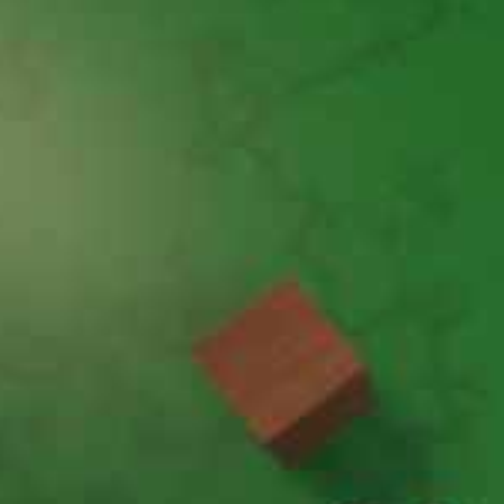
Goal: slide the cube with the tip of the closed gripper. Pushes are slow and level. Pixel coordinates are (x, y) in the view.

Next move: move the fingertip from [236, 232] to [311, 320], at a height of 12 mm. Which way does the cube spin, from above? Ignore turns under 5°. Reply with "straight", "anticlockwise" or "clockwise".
clockwise
